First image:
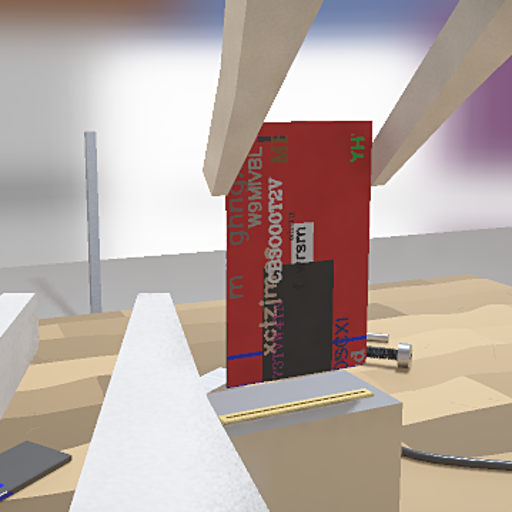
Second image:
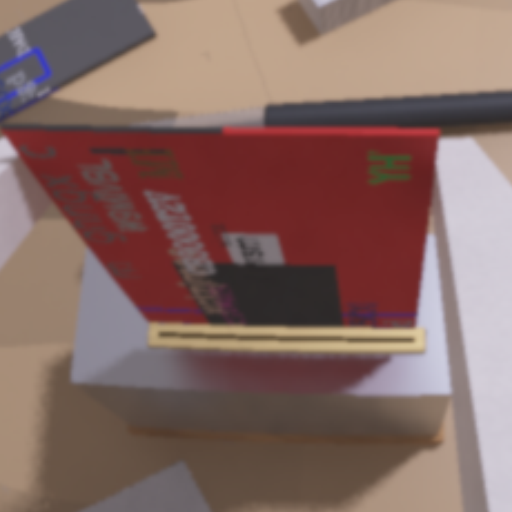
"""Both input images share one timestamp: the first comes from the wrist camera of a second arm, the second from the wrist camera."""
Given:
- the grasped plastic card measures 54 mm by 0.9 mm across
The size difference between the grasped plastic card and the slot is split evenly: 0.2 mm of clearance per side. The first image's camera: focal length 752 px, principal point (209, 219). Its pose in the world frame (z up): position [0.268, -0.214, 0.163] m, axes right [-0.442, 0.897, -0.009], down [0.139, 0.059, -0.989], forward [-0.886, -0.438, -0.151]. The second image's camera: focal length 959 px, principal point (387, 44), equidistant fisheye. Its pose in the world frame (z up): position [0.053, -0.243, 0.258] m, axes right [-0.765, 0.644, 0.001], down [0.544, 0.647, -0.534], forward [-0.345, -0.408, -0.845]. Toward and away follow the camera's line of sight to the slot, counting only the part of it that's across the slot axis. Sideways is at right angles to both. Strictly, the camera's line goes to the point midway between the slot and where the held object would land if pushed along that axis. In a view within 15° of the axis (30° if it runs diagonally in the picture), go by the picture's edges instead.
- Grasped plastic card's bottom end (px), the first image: (298, 375)
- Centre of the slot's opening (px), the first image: (298, 404)
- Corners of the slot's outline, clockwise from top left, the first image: (228, 416), (361, 391), (363, 392), (229, 418)
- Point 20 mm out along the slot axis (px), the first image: (298, 347)
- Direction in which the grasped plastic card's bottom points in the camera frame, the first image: [0.01, 0.99, 0.15]
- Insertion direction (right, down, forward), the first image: [0.01, 0.99, 0.15]
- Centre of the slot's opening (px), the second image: (284, 338)
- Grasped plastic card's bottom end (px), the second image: (280, 325)
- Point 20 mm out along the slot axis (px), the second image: (274, 311)
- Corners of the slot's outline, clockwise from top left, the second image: (163, 331), (409, 336), (409, 342), (162, 337)
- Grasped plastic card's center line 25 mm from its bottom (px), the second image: (266, 287)
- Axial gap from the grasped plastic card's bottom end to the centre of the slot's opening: 10 mm
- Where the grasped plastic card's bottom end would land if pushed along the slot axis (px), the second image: (285, 338)
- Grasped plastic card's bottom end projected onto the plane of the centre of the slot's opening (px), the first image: (298, 404)
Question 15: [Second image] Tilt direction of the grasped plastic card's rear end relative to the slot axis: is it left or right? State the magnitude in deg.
0°
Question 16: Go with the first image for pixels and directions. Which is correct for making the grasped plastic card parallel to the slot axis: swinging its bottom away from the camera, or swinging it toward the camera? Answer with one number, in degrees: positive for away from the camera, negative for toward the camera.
0
